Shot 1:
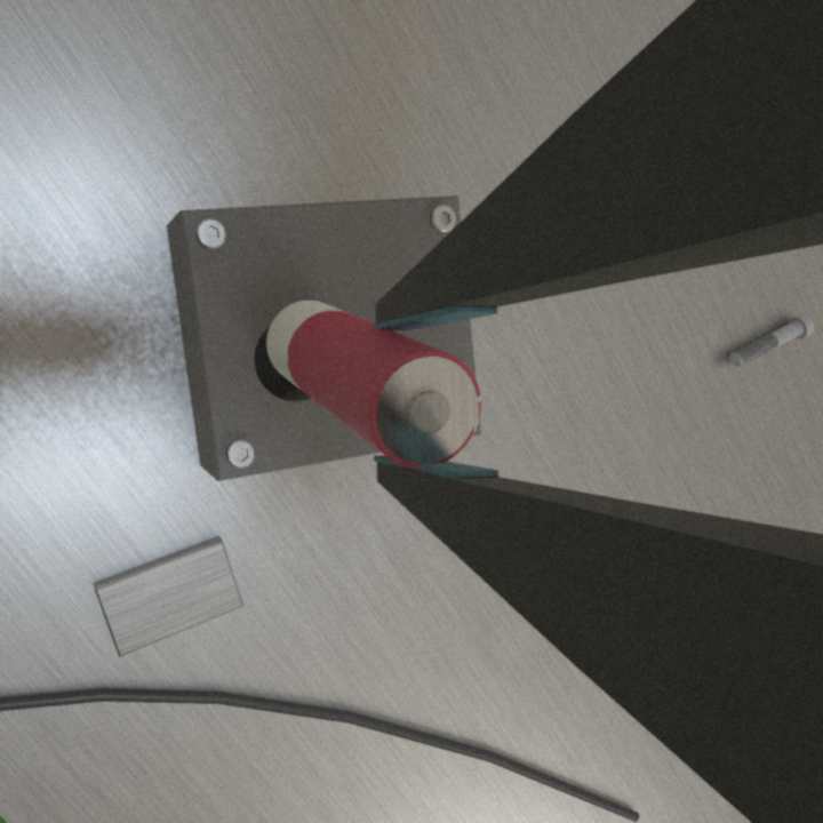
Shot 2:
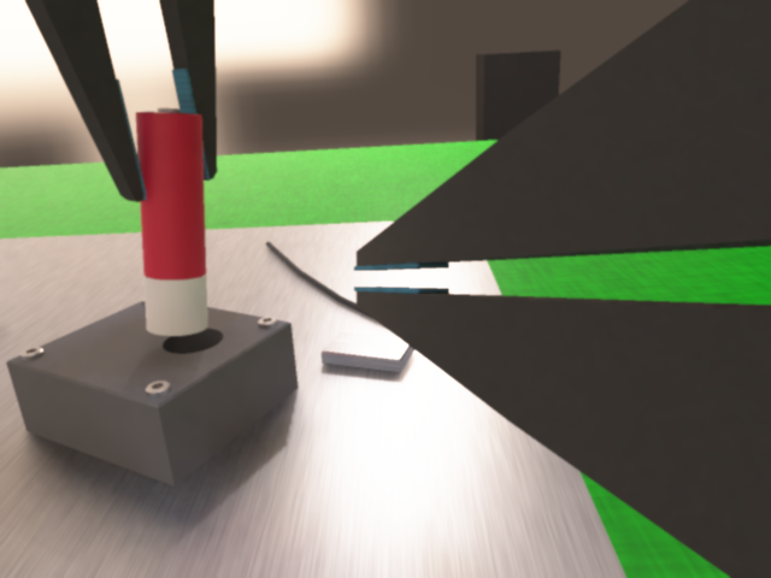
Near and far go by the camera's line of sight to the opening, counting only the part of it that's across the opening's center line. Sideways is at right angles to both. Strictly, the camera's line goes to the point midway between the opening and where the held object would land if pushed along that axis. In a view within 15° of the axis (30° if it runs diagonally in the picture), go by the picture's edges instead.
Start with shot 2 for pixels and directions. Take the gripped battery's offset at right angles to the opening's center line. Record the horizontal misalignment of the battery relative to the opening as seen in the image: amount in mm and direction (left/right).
3.9 mm left
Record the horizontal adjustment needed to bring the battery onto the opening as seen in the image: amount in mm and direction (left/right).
3.9 mm right
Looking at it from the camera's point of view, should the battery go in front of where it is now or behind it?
behind
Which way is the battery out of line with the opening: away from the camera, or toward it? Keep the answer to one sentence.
It is out of line toward the camera.
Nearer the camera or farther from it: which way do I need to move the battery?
Farther from it.
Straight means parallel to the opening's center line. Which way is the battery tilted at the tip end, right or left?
Left
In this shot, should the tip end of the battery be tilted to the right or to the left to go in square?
It should be tilted to the right.
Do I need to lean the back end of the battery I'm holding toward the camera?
Yes.
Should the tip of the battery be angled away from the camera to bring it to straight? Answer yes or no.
yes
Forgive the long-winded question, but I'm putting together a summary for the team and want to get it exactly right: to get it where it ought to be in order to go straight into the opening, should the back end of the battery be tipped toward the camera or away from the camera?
Toward
